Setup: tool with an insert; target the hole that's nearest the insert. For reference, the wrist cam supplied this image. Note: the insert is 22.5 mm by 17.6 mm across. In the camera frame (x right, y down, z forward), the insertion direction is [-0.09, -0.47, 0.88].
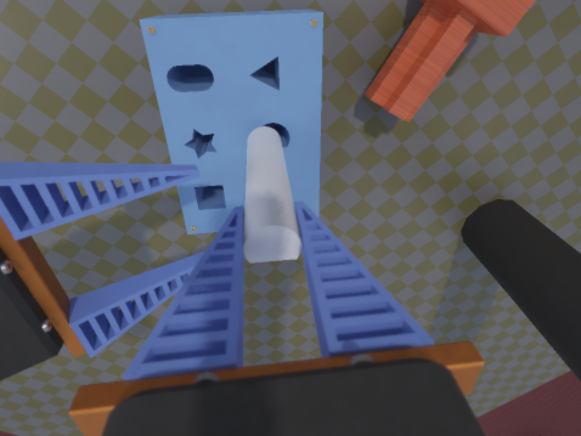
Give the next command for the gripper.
Move the insert 6.0 mm right. Then push it straight in.
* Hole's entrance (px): [272, 139]
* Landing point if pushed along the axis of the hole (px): [263, 139]
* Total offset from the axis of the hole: 6.0 mm
